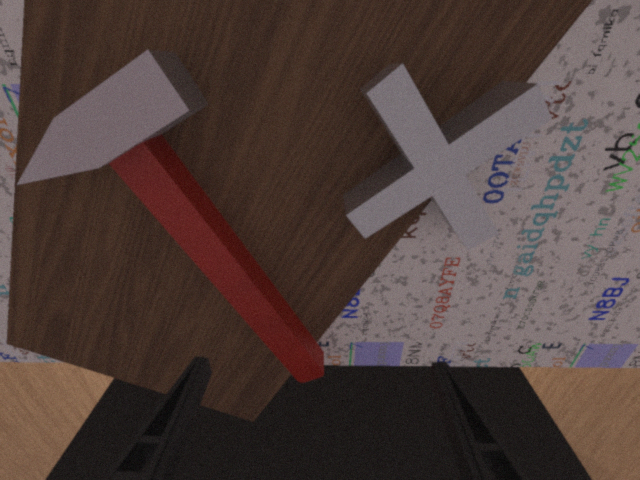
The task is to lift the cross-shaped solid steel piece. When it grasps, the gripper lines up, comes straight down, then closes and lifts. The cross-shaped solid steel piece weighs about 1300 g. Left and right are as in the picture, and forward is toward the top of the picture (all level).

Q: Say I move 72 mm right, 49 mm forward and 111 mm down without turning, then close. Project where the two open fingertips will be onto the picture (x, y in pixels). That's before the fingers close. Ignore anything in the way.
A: (376, 152) and (508, 154)

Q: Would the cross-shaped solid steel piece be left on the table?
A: No
